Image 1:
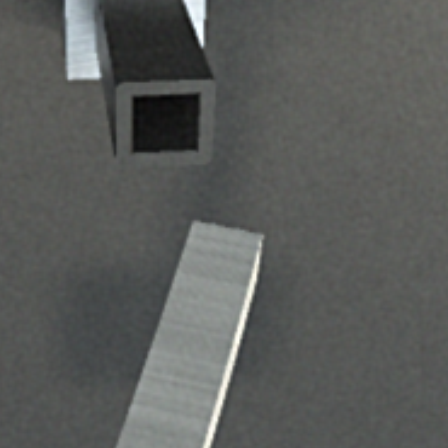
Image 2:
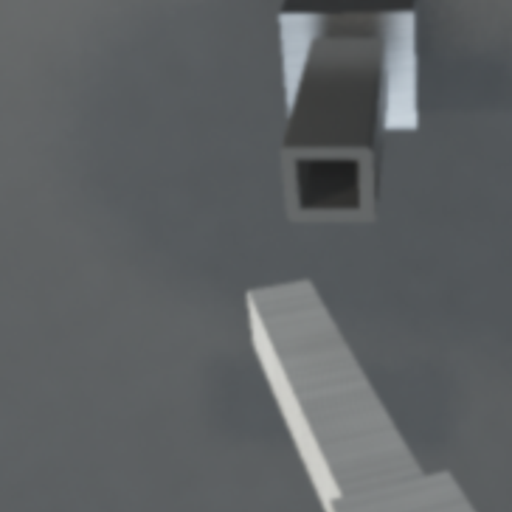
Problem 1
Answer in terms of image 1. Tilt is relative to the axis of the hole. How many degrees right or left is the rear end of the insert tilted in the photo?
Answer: 24° left.
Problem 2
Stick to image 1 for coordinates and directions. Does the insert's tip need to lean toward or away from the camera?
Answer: It needs to lean away from the camera.
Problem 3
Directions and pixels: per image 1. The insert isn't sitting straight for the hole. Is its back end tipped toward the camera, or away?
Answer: Away
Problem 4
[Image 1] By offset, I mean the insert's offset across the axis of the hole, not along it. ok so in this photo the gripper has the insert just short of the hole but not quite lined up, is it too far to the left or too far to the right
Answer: too far to the right
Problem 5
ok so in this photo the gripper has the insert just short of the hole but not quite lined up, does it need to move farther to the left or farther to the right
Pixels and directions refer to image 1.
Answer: farther to the left
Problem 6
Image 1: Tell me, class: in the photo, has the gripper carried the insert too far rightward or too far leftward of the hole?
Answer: It has carried it too far rightward.
